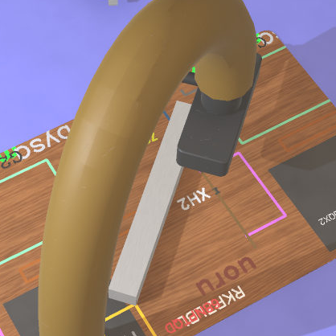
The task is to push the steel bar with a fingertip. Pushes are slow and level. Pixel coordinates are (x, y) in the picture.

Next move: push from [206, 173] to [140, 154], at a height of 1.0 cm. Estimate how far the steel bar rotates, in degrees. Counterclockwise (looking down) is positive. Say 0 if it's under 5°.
24
